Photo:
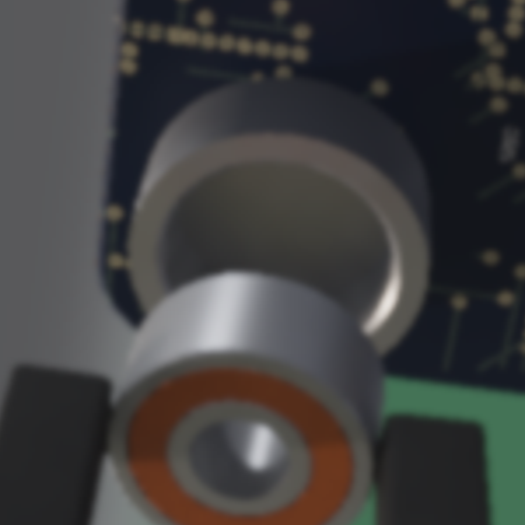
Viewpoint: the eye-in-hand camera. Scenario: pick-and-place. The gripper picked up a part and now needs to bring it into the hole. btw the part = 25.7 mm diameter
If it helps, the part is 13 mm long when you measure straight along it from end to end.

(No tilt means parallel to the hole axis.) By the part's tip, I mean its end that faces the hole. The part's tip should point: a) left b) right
a
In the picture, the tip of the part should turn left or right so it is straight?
left
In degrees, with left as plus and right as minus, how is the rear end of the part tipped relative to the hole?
+3°
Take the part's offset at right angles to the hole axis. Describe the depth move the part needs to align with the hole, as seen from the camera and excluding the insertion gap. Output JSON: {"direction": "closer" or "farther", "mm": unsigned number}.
{"direction": "farther", "mm": 3.8}
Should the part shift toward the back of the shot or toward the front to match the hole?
Toward the back
